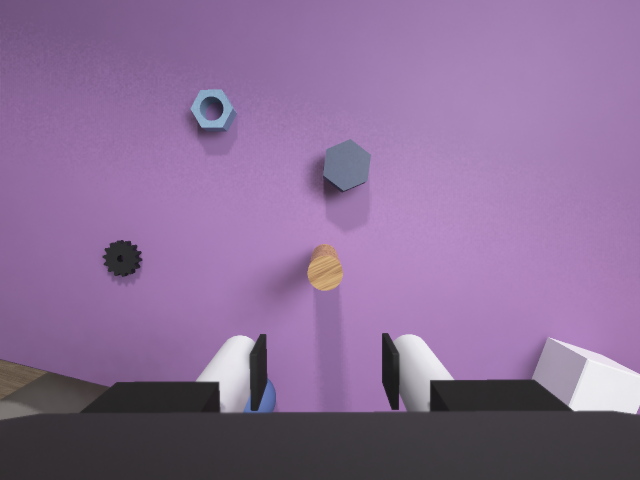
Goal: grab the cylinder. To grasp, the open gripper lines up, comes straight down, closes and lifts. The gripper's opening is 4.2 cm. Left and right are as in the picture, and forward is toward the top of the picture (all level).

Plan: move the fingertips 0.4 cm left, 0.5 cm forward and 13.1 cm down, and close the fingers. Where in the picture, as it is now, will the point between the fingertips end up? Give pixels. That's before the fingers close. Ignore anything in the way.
(318, 279)

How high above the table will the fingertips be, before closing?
8.1 cm

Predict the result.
It's held firmly, and lifts cleanly.
